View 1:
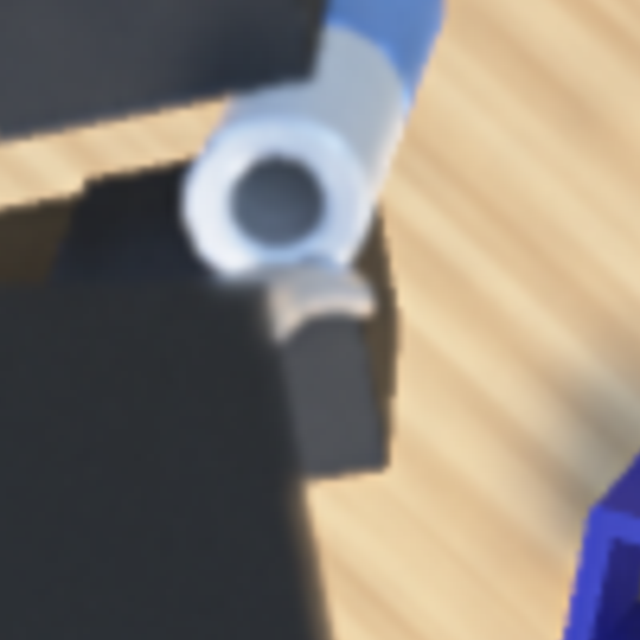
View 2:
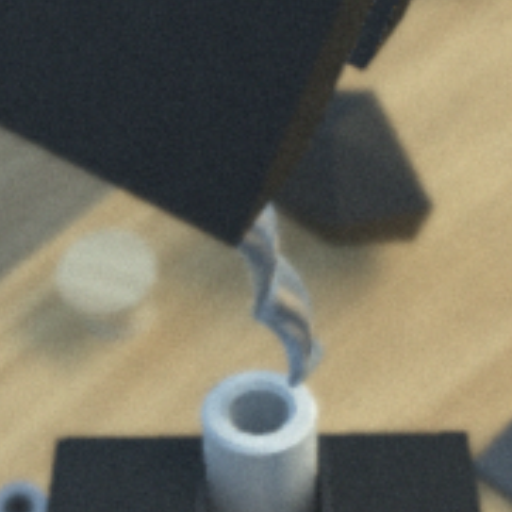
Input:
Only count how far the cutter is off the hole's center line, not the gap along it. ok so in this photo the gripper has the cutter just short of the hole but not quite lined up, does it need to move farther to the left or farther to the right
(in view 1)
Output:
farther to the left
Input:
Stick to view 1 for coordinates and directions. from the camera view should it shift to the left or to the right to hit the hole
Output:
to the left
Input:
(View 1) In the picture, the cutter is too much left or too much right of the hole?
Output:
Too much right
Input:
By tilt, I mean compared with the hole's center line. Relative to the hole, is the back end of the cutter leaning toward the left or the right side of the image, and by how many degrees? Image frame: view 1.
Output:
Toward the left side, 21 degrees
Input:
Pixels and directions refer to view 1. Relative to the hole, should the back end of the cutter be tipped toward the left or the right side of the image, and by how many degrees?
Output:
Toward the right side, 21 degrees
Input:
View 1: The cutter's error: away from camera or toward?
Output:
Away from the camera.
